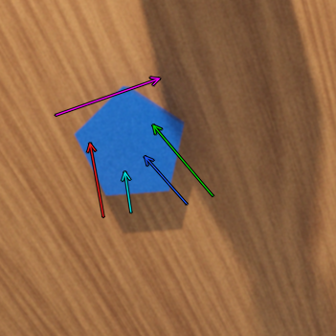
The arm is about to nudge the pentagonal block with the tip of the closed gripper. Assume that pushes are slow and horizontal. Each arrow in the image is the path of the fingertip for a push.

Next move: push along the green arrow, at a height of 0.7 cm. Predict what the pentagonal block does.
It slides, and turns counterclockwise by about 25° (seen from above).
